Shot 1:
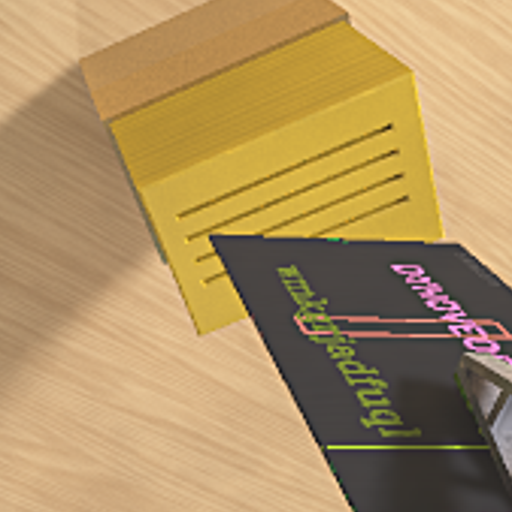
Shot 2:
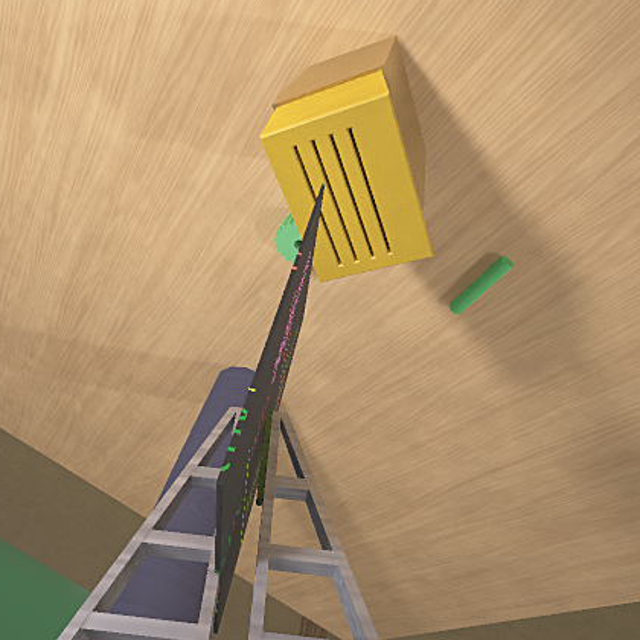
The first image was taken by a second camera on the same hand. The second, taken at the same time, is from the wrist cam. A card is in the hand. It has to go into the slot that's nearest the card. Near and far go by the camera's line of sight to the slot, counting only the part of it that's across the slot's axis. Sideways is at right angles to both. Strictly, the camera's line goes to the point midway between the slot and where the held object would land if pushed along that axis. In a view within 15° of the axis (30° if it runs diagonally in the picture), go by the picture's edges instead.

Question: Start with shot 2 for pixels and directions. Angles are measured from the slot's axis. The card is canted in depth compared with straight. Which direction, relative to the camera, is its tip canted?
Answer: Toward the camera
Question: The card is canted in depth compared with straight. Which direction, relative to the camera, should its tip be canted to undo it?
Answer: Away from the camera
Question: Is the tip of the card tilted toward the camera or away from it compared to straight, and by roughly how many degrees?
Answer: Toward the camera, 3°
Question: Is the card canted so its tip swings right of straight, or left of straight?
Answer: Right
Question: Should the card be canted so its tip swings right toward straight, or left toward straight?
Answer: Left
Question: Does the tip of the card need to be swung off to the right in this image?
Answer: No.
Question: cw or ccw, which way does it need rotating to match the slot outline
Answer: ccw
